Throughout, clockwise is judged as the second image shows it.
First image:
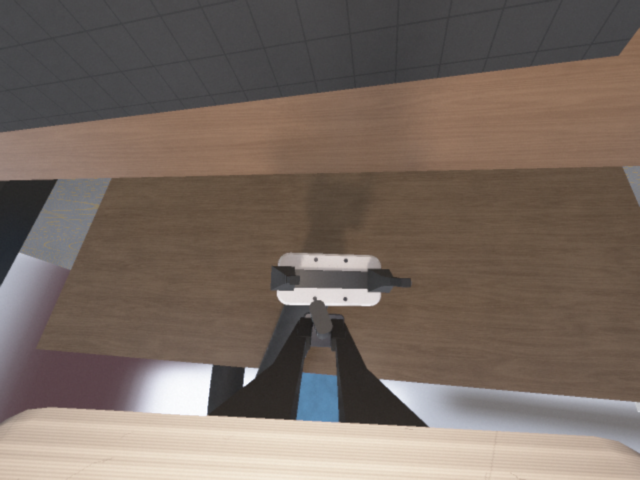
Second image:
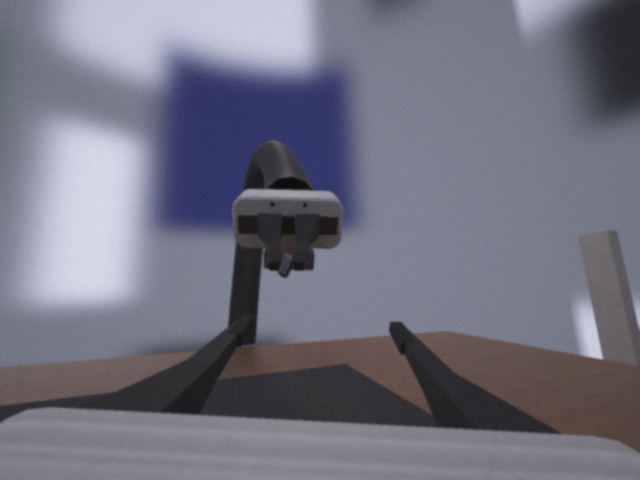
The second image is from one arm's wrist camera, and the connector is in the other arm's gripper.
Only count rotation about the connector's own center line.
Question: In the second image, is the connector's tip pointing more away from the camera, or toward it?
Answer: Toward
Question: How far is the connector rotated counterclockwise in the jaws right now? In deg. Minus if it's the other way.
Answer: -23
